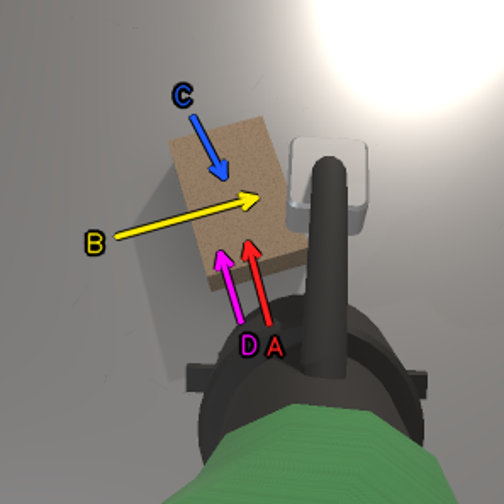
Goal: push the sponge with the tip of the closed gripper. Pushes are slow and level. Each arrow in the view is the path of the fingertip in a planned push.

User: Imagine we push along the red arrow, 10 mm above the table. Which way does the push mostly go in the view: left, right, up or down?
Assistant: up

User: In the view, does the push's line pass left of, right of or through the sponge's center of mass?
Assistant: Through it

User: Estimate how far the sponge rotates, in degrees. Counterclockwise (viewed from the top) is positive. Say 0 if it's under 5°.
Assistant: 0
